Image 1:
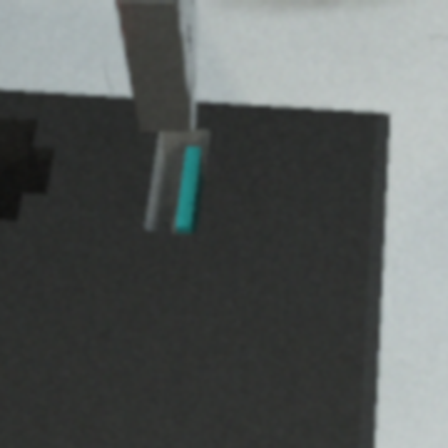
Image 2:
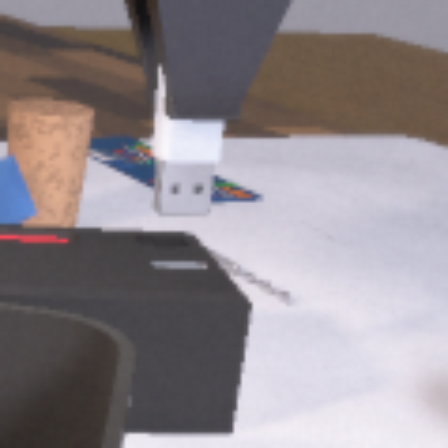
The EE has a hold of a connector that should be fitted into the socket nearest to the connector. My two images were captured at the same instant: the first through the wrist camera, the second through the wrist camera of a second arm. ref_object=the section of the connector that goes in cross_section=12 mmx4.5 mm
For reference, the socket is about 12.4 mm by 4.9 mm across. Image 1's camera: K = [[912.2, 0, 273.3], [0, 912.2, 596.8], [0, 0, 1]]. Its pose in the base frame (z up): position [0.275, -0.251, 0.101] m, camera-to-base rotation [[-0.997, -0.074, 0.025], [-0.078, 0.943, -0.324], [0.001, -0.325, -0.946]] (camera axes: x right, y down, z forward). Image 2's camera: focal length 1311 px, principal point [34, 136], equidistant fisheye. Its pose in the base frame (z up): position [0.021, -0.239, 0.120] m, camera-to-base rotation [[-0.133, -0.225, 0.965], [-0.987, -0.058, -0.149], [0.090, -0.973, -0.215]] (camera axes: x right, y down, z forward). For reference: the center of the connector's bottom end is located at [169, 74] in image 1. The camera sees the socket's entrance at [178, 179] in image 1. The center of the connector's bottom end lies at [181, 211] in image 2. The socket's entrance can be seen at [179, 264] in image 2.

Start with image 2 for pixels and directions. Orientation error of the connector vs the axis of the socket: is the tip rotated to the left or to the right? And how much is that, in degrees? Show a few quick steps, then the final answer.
Tip at [181, 211]
10 mm back along its center line: [185, 167]
If it were straight, that would be at [186, 167]
The difference has a component of 1.4 px to the left
At about 4.59 px/mm, that's 1.4 / 4.59 = 0.3 mm
Its upper end leans asin(0.3 / 10) = 2° that way, so its tip points to the right
Answer: 2° right
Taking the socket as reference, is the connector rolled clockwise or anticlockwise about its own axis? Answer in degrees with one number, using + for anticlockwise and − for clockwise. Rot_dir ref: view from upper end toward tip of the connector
4
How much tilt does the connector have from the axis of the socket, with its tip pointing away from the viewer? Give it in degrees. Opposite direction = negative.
0
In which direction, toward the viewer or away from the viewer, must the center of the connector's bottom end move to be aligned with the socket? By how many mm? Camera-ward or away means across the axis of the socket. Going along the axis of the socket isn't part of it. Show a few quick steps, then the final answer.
Image 2: tip at [181, 211], socket at [179, 264]
Image 1: tip at [169, 74], socket at [178, 179]
Let g be the gap along the axis, d the offset away from image 2's camera, and s the offset to the right in image 2
s ≈ -1.1 mm
In image 2 it looks 11.8 mm out along the axis: 0.95 g + 0.3 d = 11.8
In image 1 it looks 0.3 mm across the axis (right is positive): -0.88 d + 0.47 s = 0.3
Solving: g = 12.7 mm, d = -0.9 mm
Answer: 0.9 mm away
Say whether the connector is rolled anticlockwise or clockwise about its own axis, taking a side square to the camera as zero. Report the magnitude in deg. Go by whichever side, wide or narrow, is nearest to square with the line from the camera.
Hard to tell from this view: probably between 2° anticlockwise and 34° anticlockwise. I'd look again from closer, or from another side.
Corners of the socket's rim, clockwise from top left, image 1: [160, 127], [210, 130], [197, 233], [144, 230]
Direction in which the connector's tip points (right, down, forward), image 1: [0.00, 0.30, 0.96]
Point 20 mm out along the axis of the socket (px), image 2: [190, 178]
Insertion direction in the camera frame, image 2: [-0.09, 0.97, 0.21]
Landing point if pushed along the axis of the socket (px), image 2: [174, 265]
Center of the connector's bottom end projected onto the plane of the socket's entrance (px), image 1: [183, 190]
